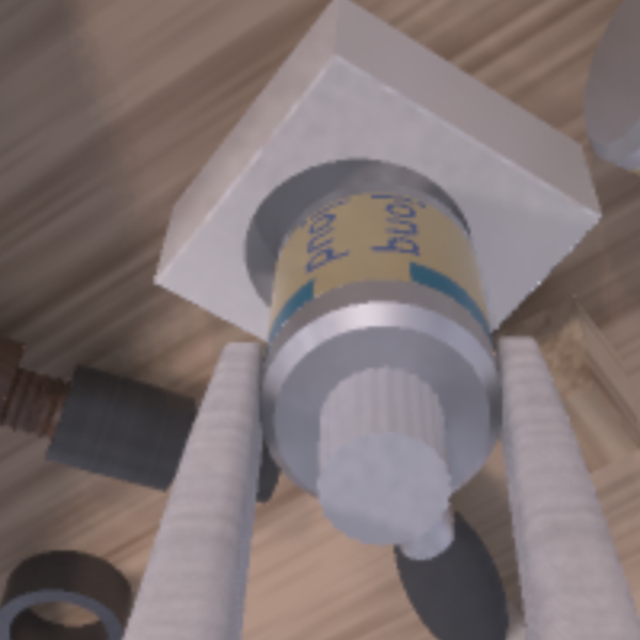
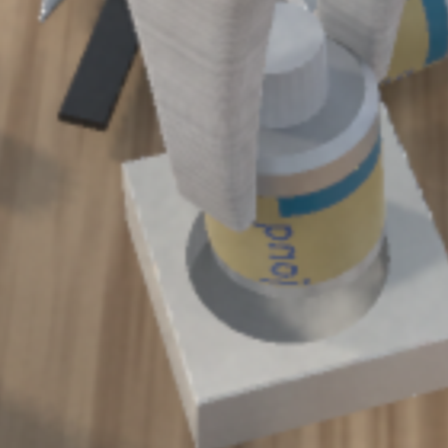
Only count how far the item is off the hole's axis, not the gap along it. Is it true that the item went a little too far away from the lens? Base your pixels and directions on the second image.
Yes

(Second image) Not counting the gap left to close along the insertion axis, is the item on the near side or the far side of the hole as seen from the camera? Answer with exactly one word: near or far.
far

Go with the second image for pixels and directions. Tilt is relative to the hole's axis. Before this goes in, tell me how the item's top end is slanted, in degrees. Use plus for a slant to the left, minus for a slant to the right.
+7°

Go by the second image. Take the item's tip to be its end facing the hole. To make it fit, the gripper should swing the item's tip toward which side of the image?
Left

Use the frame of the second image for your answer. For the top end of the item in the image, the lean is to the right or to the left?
left

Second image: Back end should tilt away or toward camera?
toward

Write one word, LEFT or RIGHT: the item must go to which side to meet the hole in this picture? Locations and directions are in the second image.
LEFT

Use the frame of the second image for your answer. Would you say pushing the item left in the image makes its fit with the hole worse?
No

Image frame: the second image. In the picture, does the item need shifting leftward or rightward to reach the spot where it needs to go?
It needs shifting leftward.
